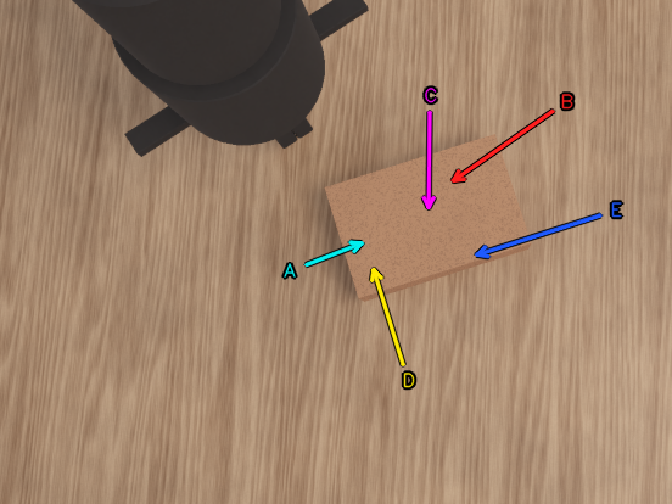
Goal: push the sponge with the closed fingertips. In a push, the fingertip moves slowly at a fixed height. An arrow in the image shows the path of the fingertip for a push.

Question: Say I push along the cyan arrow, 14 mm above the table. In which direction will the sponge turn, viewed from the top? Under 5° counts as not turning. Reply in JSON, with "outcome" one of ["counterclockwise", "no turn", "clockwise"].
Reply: {"outcome": "no turn"}
